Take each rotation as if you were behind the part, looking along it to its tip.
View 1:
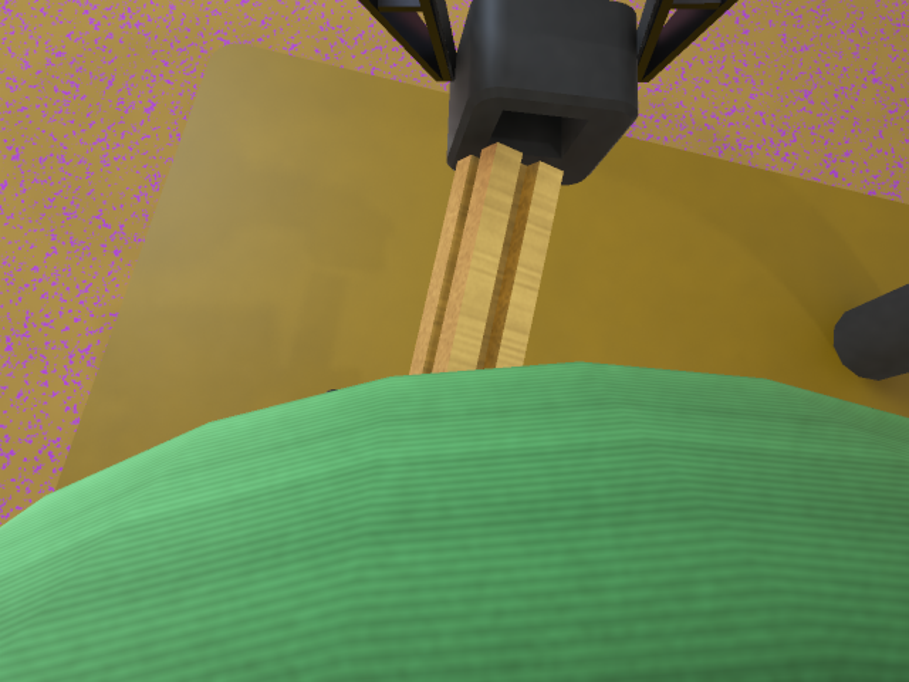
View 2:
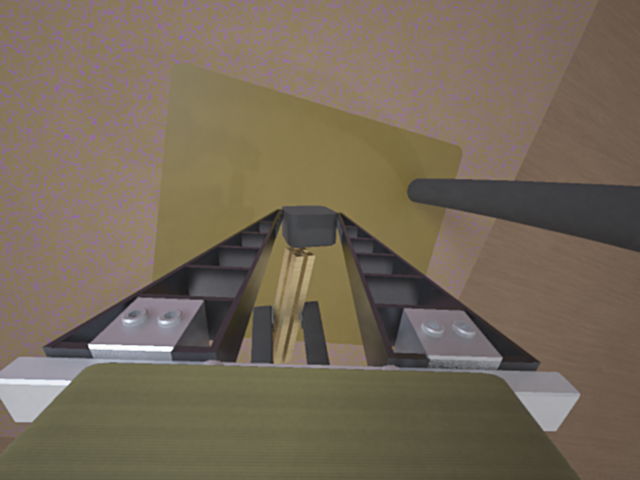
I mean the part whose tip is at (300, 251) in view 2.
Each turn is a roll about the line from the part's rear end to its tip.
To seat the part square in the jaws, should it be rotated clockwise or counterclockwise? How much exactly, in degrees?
counterclockwise, 26°
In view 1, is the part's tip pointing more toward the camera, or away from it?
away
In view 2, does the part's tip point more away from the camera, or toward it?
toward
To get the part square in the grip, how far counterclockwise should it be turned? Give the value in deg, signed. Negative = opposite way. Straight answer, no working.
26
